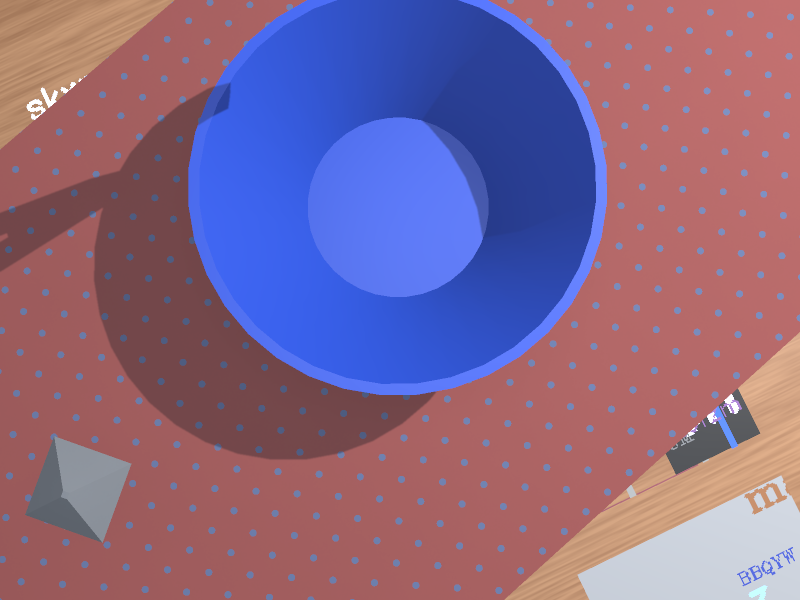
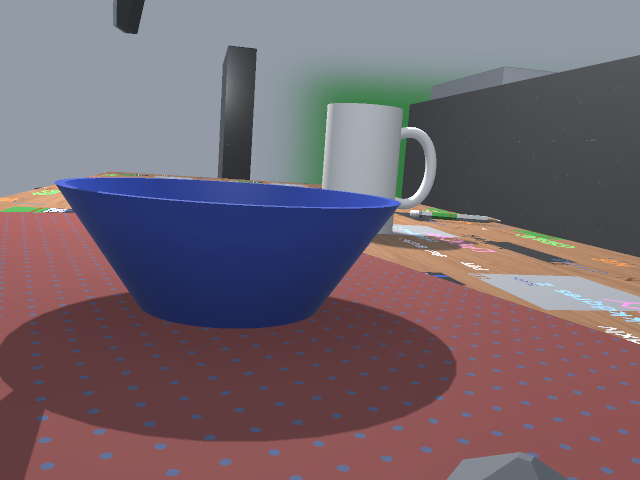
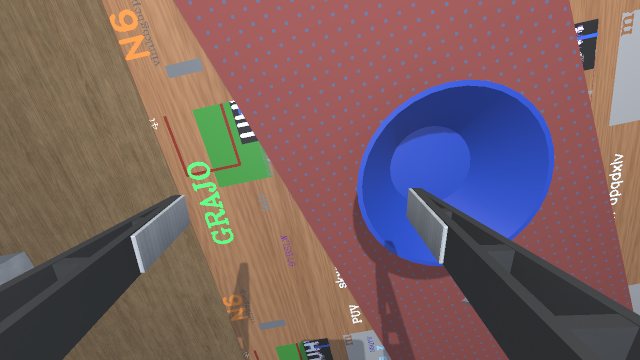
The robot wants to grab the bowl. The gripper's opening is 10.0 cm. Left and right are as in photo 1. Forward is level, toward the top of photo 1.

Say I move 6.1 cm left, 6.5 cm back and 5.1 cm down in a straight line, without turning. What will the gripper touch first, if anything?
Nothing
